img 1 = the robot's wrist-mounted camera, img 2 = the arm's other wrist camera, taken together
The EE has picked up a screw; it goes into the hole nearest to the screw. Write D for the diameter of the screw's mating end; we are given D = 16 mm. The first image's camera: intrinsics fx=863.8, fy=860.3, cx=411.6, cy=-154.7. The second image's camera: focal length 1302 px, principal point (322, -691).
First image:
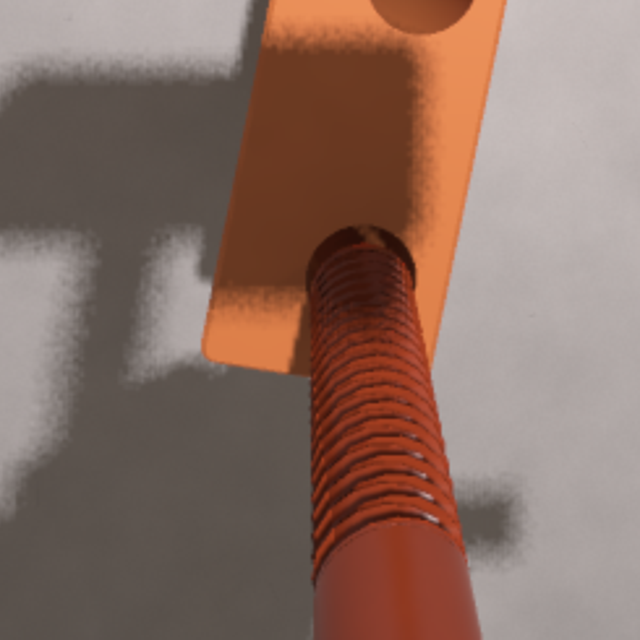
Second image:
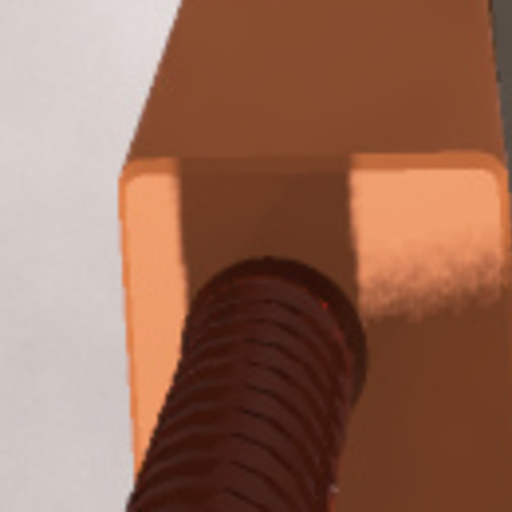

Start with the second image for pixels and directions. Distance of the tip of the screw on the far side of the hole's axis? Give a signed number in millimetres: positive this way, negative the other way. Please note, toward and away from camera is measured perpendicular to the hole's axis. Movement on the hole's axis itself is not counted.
-0.5

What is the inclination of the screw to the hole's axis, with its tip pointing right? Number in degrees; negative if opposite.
5

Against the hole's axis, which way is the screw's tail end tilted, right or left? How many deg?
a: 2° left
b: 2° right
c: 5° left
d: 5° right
c

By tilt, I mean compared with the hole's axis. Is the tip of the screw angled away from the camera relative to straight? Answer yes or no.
yes

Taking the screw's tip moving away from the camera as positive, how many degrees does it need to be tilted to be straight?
-3°
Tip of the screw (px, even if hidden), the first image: (361, 289)
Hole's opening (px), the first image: (361, 279)
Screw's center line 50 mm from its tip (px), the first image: (393, 605)
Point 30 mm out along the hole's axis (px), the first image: (361, 409)
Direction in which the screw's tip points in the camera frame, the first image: [-0.12, -0.11, 0.99]
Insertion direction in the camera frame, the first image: [-0.06, -0.03, 1.00]
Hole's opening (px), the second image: (273, 352)
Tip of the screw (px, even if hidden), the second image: (270, 363)
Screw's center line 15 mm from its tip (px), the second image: (234, 498)
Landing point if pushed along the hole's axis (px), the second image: (272, 347)
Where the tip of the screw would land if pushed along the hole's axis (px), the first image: (361, 282)
